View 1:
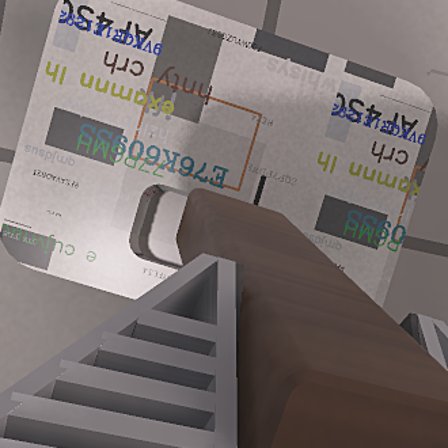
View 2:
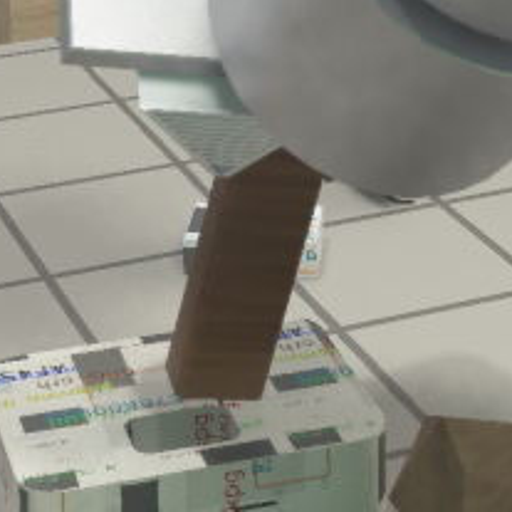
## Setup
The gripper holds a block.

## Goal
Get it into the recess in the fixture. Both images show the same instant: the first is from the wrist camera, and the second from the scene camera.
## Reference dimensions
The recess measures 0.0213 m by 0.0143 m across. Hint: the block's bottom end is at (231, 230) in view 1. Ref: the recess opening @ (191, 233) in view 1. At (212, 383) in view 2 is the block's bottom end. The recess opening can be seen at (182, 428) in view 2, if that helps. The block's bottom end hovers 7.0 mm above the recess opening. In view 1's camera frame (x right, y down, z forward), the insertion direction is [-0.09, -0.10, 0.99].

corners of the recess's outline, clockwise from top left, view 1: (145, 179), (257, 214), (235, 287), (124, 253)
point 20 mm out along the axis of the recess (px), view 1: (183, 229)
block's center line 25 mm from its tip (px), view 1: (254, 266)
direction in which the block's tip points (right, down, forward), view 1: [-0.23, -0.34, 0.91]
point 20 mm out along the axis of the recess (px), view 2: (178, 333)
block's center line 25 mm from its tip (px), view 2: (241, 276)
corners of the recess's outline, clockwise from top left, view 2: (120, 419), (225, 402), (245, 438), (137, 456)
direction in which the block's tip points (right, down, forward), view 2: [-0.22, 0.92, 0.33]
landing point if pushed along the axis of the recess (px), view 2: (213, 416)
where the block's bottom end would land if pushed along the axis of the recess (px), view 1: (231, 231)

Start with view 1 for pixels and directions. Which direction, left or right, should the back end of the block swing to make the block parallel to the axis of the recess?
left

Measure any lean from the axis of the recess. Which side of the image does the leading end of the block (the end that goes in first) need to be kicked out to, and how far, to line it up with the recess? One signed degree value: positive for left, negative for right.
-8°

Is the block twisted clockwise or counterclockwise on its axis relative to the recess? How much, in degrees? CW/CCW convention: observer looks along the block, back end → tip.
0 deg

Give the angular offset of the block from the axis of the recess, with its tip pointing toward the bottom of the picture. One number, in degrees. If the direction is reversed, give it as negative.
-14
